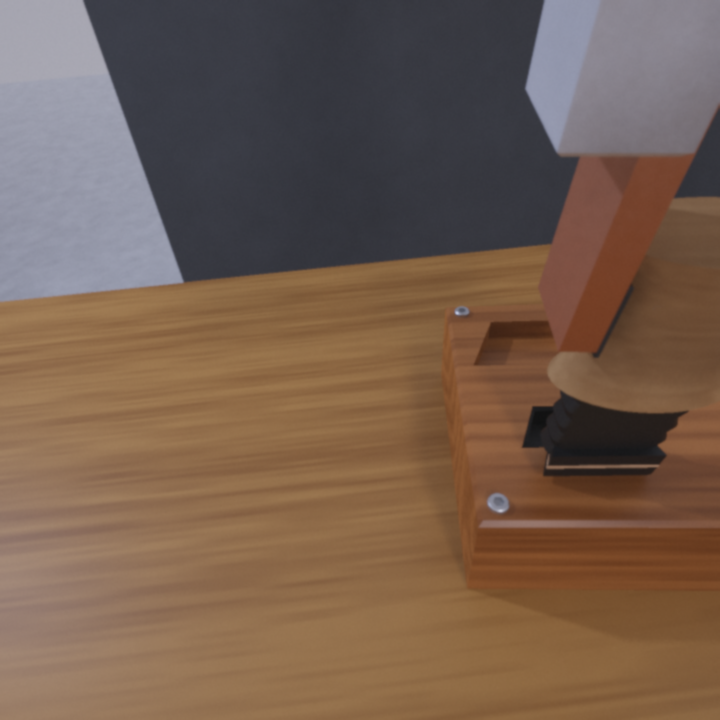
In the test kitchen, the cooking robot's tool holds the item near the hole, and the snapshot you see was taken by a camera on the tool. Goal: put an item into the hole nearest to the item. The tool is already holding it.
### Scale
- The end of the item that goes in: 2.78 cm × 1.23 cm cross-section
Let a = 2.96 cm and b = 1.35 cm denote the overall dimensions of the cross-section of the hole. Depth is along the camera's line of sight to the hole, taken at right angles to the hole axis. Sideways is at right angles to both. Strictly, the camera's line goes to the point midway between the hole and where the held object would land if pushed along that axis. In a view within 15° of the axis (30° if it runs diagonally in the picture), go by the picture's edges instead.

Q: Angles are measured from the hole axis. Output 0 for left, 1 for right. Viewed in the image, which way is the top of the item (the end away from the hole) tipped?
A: 1
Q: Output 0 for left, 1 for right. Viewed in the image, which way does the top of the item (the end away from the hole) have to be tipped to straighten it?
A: 0
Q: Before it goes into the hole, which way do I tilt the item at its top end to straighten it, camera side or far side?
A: Far side
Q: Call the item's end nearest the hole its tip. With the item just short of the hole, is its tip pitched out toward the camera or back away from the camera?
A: Back away from the camera
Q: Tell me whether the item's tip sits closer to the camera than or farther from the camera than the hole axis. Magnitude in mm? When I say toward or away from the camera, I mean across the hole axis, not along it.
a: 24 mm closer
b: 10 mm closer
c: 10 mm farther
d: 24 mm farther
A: b
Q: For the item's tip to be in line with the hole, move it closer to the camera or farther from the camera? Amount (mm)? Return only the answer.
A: Farther, 10 mm
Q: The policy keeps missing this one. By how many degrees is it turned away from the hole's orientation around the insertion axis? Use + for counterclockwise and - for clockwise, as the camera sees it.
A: 2°
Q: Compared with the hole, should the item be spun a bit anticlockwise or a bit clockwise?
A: clockwise
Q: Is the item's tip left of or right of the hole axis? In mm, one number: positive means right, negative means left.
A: 6
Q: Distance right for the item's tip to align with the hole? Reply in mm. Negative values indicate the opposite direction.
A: -6
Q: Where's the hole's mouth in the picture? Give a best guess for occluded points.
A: [573, 425]
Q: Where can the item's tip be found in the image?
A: [588, 456]
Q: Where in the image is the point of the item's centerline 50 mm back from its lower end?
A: [673, 320]
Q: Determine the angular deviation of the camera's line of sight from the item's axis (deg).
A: 38°
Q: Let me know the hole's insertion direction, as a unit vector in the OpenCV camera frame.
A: [0.06, 0.74, 0.67]
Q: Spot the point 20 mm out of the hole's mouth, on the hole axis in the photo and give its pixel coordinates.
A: [591, 375]
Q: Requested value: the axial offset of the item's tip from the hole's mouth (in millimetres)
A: 2 mm
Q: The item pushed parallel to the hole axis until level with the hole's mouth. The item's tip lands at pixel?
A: [586, 460]
